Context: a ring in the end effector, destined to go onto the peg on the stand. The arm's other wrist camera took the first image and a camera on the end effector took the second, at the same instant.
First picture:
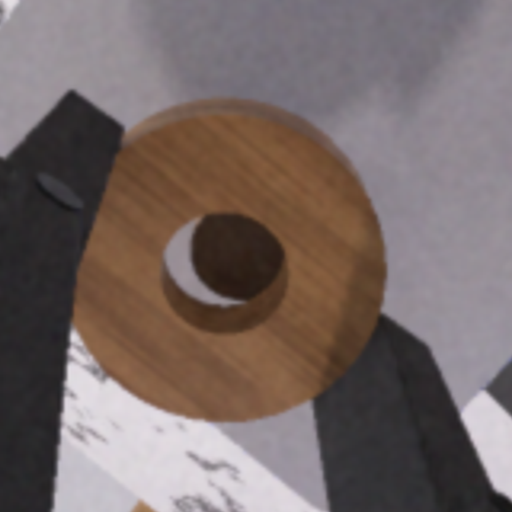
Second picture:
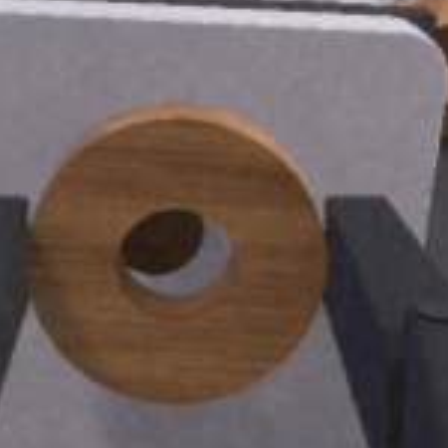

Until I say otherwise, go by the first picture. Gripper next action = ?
Tilt the ring's back end 6° up in the image, pivoting on its leading end. Move the ring 0.0020 m right and 0.0013 m down in the image. Then slide it straight on.

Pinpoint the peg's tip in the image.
[240, 251]

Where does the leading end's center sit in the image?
[224, 247]

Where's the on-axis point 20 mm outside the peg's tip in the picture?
[237, 285]

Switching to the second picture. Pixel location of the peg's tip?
[156, 231]

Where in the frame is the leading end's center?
[176, 241]

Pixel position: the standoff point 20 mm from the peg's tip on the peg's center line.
[168, 288]

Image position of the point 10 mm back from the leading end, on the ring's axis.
[176, 264]

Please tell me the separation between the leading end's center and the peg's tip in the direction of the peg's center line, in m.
0.0043 m

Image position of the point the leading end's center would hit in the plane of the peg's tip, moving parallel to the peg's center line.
[173, 230]

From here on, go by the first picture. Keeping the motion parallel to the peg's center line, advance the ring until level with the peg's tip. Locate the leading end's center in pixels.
[225, 241]

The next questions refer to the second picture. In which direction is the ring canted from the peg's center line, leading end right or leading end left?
Right

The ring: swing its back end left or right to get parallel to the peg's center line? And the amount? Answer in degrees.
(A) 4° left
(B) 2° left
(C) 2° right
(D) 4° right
D
